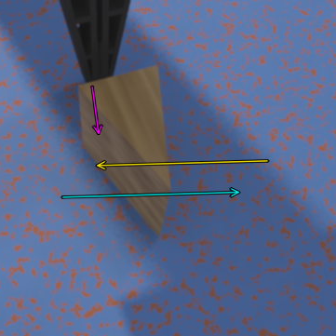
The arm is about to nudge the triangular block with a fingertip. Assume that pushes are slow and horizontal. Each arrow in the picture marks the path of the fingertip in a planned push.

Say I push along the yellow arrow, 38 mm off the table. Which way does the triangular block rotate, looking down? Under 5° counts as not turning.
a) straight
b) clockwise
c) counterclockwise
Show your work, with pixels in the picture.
The push goes from (267, 160) to (97, 165).
In the picture, it goes mostly left.
The center of mass is at (131, 141). Projected to the push's height, it's at (133, 118).
The push's line passes below the center of mass.
Pushing left, below the center of mass, turns it clockwise.
Answer: b
